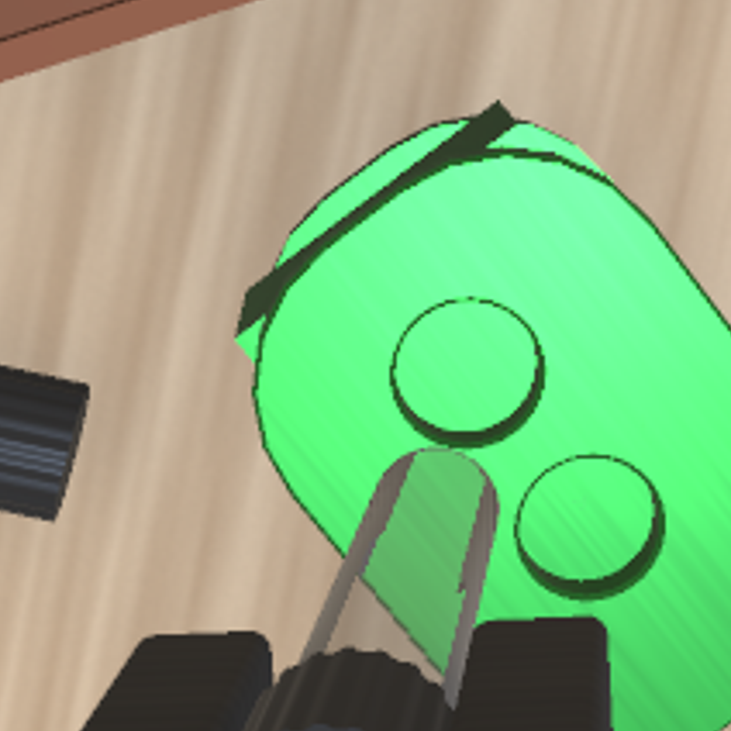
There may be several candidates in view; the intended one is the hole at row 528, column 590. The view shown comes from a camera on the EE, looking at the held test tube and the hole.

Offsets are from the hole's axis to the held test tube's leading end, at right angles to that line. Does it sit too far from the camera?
No.

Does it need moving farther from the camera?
Yes.

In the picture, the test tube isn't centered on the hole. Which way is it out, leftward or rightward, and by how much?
Leftward, 10.3 mm

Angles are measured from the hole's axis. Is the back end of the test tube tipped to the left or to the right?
left

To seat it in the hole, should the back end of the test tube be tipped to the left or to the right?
right

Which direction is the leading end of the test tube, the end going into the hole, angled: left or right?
right
